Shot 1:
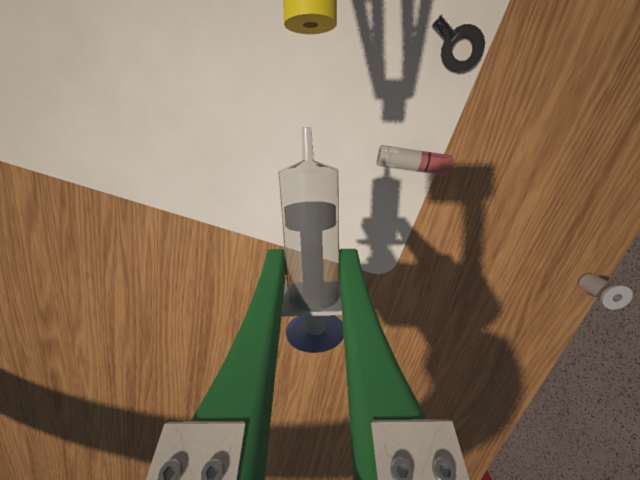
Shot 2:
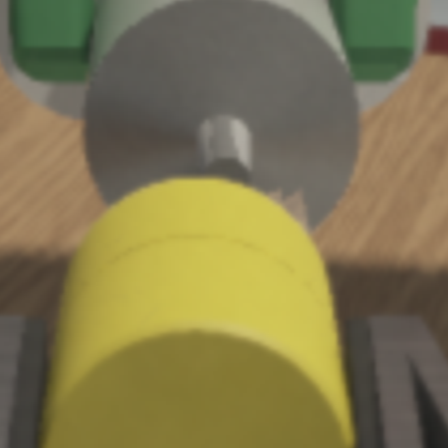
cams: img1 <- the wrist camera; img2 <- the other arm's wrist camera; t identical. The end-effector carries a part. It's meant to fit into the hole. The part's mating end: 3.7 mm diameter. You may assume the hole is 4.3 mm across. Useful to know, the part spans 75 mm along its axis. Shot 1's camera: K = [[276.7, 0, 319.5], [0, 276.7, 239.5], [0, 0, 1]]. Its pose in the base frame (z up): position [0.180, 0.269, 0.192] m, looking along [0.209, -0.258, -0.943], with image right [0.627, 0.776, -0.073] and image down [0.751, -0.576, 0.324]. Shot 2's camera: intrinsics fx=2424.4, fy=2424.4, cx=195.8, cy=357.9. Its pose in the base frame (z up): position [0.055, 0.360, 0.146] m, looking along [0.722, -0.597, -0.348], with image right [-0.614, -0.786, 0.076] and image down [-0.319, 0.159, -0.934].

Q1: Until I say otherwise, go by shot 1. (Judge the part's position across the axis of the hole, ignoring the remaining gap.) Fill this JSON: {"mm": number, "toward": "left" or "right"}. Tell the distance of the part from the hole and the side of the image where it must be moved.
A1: {"mm": 2.0, "toward": "right"}
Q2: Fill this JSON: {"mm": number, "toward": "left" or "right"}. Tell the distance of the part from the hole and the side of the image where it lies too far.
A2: {"mm": 2.0, "toward": "left"}
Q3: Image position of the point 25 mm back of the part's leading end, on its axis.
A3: (310, 208)
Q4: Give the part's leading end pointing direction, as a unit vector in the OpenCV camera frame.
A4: [-0.03, -0.94, -0.34]
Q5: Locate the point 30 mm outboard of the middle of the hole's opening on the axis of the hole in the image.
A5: (313, 141)
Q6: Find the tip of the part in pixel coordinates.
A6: (306, 127)
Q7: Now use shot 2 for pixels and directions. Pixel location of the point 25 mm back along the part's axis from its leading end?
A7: (217, 90)
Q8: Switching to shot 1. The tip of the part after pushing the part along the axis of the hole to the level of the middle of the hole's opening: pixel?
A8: (303, 24)
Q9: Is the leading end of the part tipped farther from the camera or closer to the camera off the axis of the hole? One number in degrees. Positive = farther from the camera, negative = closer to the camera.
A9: 0.0
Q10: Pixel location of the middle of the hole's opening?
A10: (310, 24)
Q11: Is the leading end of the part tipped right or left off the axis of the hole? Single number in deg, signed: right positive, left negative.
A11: -0.8
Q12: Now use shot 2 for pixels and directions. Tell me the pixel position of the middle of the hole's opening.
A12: (196, 307)
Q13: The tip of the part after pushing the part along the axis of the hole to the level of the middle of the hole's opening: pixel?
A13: (232, 305)
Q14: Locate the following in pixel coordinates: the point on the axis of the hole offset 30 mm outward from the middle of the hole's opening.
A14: (196, 164)
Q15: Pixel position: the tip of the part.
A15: (226, 179)
